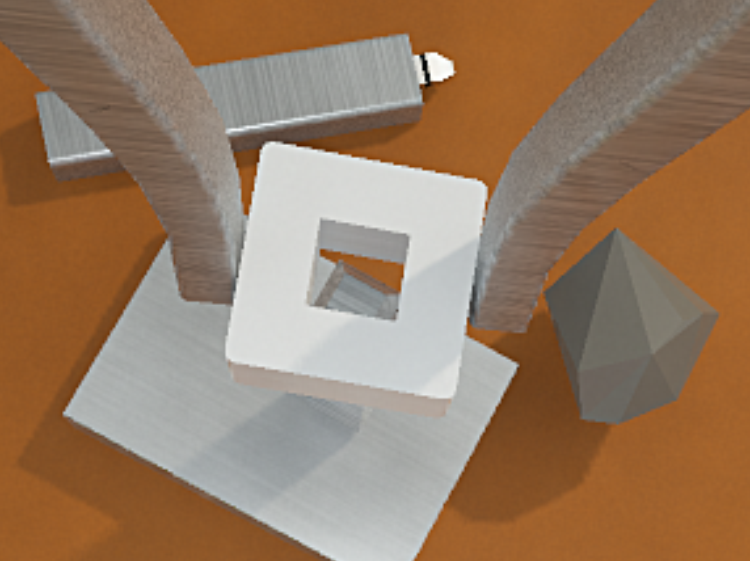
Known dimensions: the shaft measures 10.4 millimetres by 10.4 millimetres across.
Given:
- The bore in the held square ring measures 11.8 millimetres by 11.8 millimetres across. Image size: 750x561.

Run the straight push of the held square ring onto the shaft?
No. Twist the held square ring 19° clockwise, as seen from its back end. Then push it straight on.
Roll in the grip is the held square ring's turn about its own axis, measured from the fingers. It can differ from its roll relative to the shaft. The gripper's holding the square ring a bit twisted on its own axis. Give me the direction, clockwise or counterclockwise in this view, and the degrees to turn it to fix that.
Counterclockwise, 5°
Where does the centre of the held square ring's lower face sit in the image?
(355, 297)
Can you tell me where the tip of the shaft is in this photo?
(354, 303)
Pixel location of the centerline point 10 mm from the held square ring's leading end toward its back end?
(357, 272)
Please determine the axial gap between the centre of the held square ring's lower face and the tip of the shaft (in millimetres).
3
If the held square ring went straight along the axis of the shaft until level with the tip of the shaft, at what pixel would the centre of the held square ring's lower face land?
(355, 303)
